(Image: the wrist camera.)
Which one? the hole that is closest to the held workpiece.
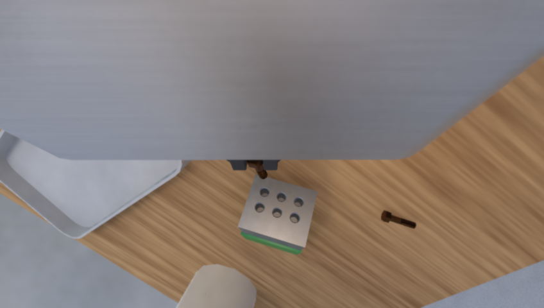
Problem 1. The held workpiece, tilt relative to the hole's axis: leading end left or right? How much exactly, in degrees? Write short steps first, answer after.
Leading end at [263, 175]
20 mm back along its center line: [255, 160]
If it were straight, that would be at [262, 162]
The difference has a component of 6.5 px left
At about 2.01 px/mm, that's 6.5 / 2.01 = 3.2 mm
Its rear end leans asin(3.2 / 20) = 9° that way, so its leading end points right
Answer: Right, 9°

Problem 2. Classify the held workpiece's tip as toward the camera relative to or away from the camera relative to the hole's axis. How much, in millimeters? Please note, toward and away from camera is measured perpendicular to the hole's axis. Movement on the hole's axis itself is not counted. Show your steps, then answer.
Leading end at [263, 175], hole at [264, 192]
Gap along the axis ≈ 30.5 mm
Pushed straight in, it lands at [264, 190]
Its miss has a component of 1.8 px away from the camera
Scale that way ≈ 1.42 px/mm
Offset = 1.8 / 1.42 = 1.3 mm
Answer: Away, 1.3 mm

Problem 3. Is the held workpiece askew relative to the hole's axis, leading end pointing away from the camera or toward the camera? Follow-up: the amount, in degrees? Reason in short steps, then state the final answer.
Leading end at [263, 175]
20 mm back along its center line: [255, 160]
If it were straight, that would be at [262, 162]
The difference has a component of 2.6 px away from the camera
At about 1.85 px/mm, that's 2.6 / 1.85 = 1.4 mm
Its rear end leans asin(1.4 / 20) = 4° that way, so its leading end points toward the camera
Answer: Toward, 4°
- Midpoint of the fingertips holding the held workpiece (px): [255, 161]
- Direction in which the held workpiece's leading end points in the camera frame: [0.17, 0.45, 0.88]
